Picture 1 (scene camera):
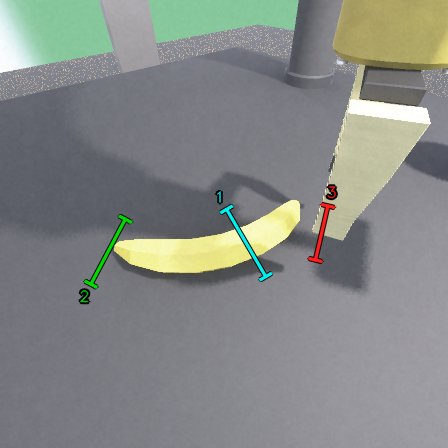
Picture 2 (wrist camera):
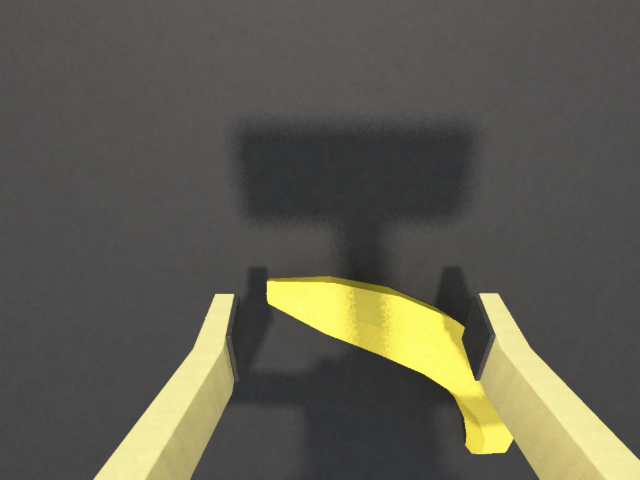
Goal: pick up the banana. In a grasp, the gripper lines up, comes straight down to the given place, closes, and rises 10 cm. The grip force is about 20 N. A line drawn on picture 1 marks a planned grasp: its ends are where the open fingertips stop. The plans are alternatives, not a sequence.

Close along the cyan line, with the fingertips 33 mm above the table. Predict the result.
The fingers miss it, and close on air.

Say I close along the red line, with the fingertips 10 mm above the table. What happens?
The fingers miss it, and close on air.
